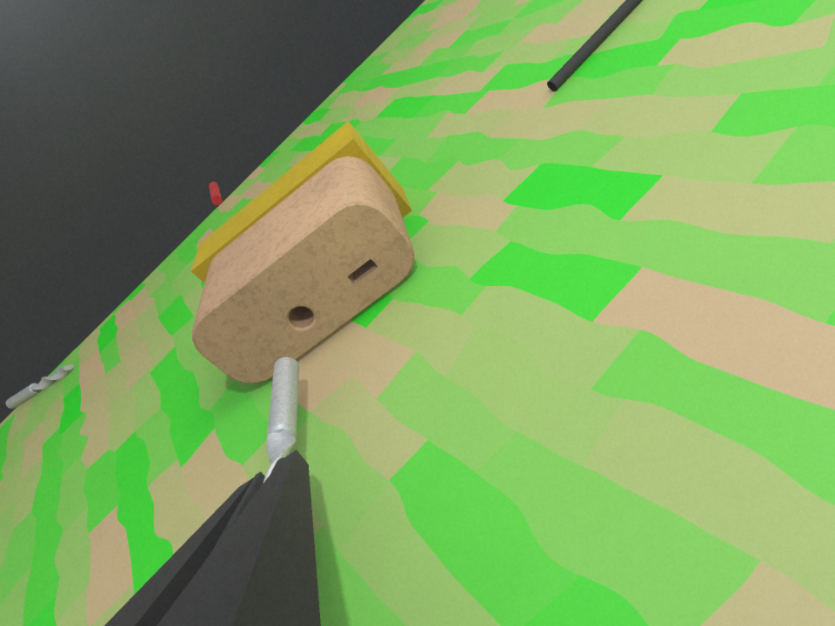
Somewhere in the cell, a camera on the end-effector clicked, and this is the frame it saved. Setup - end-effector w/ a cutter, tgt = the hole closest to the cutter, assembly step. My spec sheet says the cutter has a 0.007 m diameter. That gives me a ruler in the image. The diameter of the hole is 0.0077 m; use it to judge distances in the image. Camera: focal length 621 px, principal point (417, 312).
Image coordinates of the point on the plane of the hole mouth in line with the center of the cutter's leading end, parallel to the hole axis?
(287, 332)

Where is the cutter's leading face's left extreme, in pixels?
(276, 365)

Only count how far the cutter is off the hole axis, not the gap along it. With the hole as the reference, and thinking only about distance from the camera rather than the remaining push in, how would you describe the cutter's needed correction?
Closer to the camera

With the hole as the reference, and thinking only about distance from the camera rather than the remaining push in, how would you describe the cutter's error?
Further from the camera than the target

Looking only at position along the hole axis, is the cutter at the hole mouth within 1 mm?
no

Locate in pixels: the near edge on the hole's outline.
(301, 307)

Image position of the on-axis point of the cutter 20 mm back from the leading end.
(283, 411)

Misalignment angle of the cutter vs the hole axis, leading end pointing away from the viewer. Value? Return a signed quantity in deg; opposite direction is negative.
1

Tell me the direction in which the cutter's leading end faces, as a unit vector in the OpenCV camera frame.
[-0.14, -0.51, 0.85]

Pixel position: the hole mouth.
(301, 318)

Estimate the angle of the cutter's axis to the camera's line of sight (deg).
35

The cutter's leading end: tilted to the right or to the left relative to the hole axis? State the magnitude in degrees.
1 degree right

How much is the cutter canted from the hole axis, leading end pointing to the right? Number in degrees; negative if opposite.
1

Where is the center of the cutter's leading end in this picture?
(286, 365)

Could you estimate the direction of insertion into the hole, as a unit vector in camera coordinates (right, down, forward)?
[-0.16, -0.52, 0.84]

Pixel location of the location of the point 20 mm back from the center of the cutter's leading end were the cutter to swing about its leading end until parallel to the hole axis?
(285, 411)

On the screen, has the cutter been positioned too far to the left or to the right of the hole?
It has been positioned too far to the left.

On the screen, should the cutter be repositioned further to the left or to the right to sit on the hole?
It should be repositioned further to the right.
